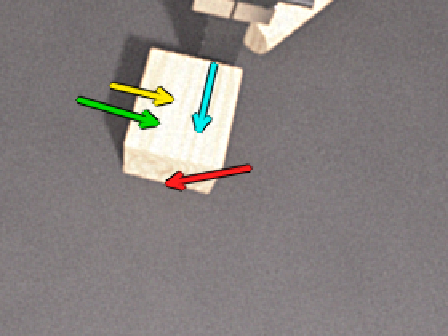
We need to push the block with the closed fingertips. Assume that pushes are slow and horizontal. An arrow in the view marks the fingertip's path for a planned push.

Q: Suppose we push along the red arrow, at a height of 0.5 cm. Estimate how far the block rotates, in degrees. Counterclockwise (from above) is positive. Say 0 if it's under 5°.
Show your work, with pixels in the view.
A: The push goes from [248, 168] to [168, 183].
In the view, it goes mostly left.
The center of mass is at [180, 122]. Projected to the push's height, it's at [177, 134].
The push's line passes below the center of mass.
Pushing left, below the center of mass, turns it clockwise.
Answer: -40
